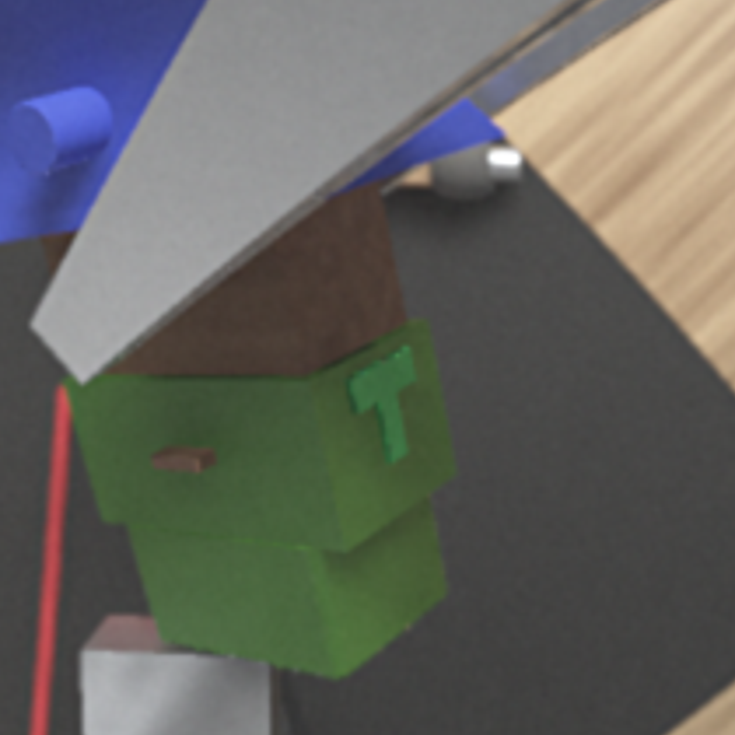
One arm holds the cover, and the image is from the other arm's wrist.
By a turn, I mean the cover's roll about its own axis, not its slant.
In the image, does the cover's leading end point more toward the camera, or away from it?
Away
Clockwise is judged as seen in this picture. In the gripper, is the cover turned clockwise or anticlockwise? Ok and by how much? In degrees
13° clockwise
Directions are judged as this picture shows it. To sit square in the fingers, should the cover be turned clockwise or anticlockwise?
Anticlockwise
